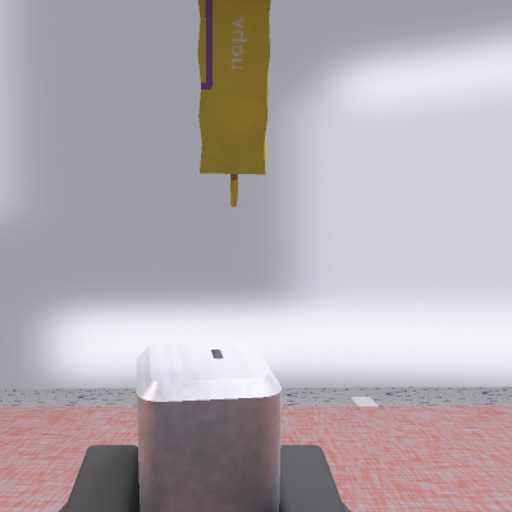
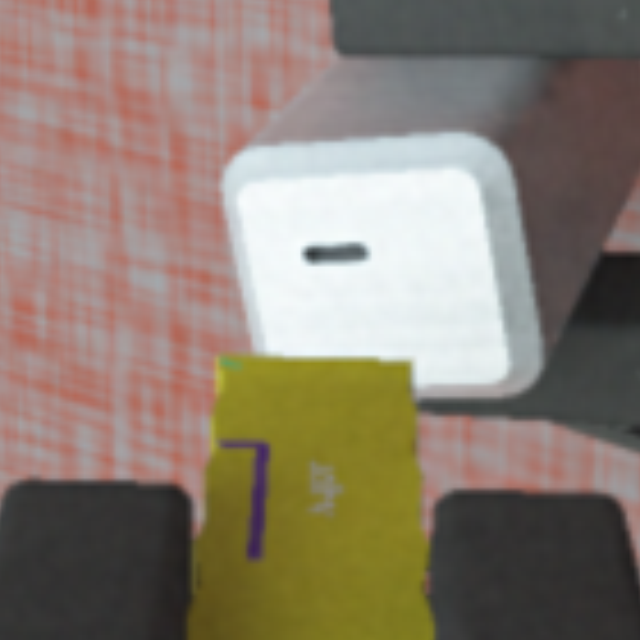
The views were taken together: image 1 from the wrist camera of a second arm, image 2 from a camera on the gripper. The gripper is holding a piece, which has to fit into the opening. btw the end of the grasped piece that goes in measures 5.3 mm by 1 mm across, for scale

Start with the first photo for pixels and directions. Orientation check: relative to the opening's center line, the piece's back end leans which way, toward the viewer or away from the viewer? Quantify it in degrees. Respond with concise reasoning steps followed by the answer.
If it were straight, the piece would be seen about 87° from end-on
It's seen about 69° from end-on
Its back end leans 87 - 69 = 18° toward the viewer, so its tip points away from the viewer
=> toward, 18°

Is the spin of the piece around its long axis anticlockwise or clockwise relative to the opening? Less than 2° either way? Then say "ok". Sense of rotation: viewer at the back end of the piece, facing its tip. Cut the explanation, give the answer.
clockwise

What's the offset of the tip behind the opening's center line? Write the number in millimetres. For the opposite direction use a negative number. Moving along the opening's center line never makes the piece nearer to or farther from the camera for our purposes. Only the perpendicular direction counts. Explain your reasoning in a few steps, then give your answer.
The first photo: tip at (234, 201), opening at (217, 353)
The second photo: tip at (316, 376), opening at (335, 254)
Let g be the gap along the axis, d the offset away from the first photo's camera, and s the offset to the right in the first photo
s ≈ 2.9 mm
In the first photo it looks 24.3 mm out along the axis: 0.95 g + 0.3 d = 24.3
In the second photo it looks 4.4 mm across the axis (right is positive): -0.79 d - 0.61 s = 4.4
Solving: g = 28.0 mm, d = -7.8 mm
=> -7.8
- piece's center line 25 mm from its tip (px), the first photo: (236, 32)
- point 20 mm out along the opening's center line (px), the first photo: (216, 244)
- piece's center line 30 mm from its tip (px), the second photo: (310, 604)
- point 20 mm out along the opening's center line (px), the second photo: (254, 354)
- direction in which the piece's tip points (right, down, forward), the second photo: [0.01, -0.24, 0.97]
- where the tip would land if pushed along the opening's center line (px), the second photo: (422, 229)
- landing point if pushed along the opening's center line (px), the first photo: (233, 367)

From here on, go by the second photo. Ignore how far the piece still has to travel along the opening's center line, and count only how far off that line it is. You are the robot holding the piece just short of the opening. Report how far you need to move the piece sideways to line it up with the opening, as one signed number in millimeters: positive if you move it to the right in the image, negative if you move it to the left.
-7.7 mm

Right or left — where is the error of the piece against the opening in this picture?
Right
